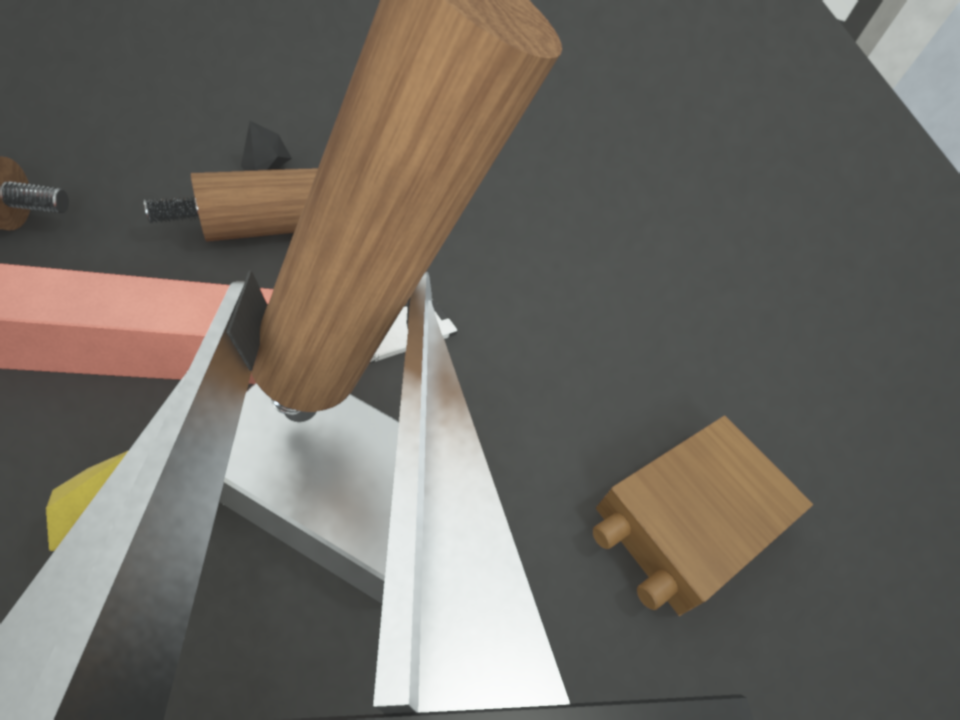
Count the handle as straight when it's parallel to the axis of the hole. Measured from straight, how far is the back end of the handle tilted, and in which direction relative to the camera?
7°, toward the camera
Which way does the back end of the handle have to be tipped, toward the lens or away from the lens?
Away from the lens
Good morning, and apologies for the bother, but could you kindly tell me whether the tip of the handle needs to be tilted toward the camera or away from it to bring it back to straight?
Toward
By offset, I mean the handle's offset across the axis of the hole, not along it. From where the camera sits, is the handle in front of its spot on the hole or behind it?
in front
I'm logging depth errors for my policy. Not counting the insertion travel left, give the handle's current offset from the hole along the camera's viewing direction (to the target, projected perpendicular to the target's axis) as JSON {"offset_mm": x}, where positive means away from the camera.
{"offset_mm": -4.2}
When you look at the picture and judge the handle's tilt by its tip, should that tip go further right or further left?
The tip should go further right.
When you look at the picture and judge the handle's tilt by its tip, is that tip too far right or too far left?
The tip is too far left.
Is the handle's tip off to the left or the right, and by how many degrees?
The left, 17°
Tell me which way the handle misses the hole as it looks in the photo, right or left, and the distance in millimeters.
Left, 3.3 millimeters
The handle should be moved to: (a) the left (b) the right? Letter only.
b
